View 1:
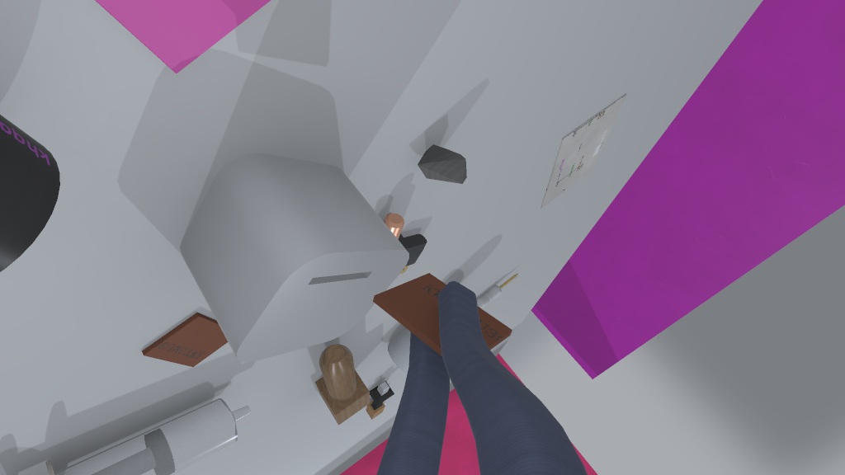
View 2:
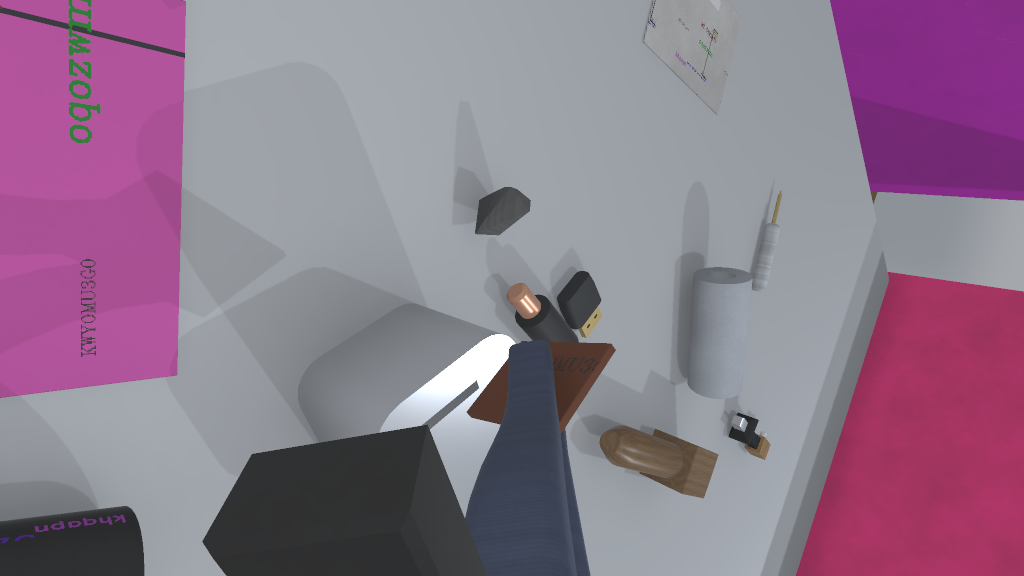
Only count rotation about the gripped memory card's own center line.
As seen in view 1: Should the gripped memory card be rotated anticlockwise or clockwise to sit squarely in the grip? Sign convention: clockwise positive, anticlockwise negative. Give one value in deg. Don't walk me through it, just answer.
+13.5
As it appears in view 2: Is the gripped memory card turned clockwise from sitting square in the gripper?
No
